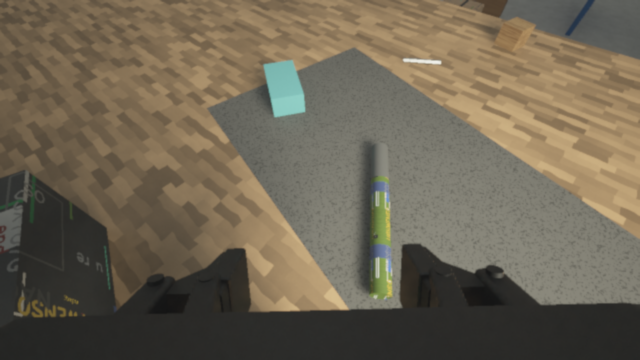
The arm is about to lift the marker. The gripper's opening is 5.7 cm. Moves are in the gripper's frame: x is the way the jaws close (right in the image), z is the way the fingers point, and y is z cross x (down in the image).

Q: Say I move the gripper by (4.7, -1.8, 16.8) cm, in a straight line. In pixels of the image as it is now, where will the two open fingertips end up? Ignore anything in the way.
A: (341, 155) and (402, 153)

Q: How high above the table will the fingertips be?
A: 1.6 cm

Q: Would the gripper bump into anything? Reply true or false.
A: false

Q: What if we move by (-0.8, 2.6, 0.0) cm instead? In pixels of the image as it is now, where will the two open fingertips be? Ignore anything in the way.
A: (235, 336) and (378, 332)

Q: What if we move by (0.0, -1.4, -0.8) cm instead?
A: (239, 253) and (408, 248)

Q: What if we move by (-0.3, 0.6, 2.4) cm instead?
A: (256, 258) and (379, 255)

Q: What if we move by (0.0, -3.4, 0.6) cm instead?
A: (244, 185) and (399, 181)

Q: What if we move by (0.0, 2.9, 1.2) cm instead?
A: (261, 318) and (389, 314)

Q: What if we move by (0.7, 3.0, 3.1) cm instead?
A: (283, 293) and (395, 291)

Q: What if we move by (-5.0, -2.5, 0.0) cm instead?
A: (104, 219) and (263, 215)

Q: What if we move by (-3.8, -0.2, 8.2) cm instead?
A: (221, 204) and (308, 202)
